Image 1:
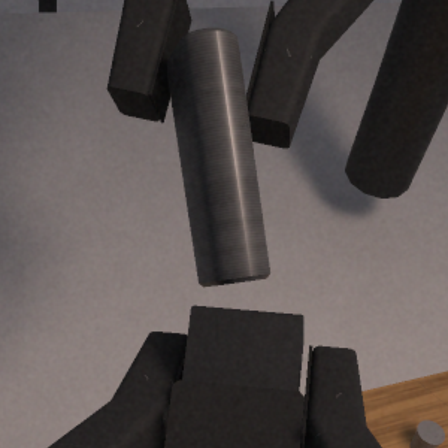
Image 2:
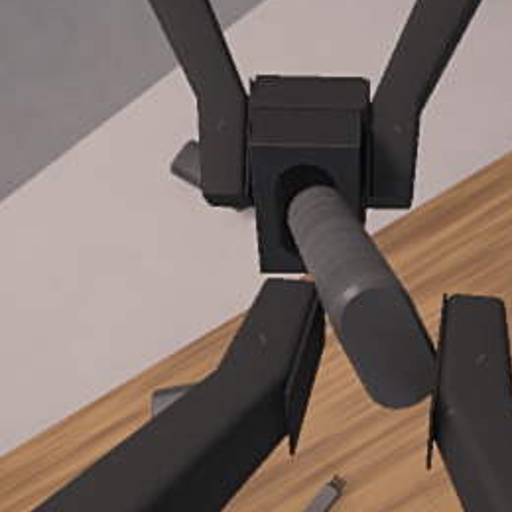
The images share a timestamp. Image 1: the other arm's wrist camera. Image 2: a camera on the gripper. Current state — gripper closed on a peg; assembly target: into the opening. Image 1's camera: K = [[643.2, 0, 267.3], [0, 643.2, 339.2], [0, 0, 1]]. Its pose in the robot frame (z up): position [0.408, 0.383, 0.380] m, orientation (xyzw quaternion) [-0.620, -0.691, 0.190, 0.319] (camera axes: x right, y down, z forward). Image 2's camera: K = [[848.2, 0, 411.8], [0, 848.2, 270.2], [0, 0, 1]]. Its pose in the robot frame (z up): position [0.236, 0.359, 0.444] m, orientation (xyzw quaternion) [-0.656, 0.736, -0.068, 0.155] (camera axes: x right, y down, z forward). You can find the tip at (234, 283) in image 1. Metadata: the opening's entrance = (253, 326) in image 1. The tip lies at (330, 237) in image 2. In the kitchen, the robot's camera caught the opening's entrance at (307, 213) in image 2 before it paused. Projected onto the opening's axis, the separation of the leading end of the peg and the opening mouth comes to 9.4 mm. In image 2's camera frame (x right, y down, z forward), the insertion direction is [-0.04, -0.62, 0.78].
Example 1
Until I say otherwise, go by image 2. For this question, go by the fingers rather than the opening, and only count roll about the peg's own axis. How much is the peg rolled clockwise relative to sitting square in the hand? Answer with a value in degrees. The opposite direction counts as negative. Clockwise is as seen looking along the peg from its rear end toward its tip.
-27
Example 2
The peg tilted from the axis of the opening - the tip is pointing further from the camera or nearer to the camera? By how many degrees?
Further, 17 deg
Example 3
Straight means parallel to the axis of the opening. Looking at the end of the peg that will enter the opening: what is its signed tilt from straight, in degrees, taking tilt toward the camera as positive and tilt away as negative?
-17°
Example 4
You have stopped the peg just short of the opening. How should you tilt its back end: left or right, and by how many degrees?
Left, 11°
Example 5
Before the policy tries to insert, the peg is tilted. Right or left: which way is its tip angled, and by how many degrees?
Left, 11 degrees
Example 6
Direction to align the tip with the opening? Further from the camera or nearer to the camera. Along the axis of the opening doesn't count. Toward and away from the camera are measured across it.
Further
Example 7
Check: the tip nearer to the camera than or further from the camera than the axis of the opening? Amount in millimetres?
Nearer, 1 mm
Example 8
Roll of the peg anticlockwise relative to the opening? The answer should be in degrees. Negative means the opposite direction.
24
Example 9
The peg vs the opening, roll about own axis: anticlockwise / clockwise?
Anticlockwise
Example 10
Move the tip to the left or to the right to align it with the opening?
Left
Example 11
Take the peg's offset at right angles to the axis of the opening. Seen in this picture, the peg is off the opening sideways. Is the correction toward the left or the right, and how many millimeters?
Toward the left, 5 mm
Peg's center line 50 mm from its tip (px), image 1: (201, 55)
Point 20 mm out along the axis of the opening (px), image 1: (262, 240)
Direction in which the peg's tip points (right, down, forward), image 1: [0.14, 0.99, 0.10]
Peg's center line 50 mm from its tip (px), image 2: (387, 344)
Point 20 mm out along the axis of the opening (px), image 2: (301, 270)
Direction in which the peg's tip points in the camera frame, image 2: [-0.27, -0.37, 0.89]
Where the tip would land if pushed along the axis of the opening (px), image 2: (332, 212)
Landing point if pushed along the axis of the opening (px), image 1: (229, 323)
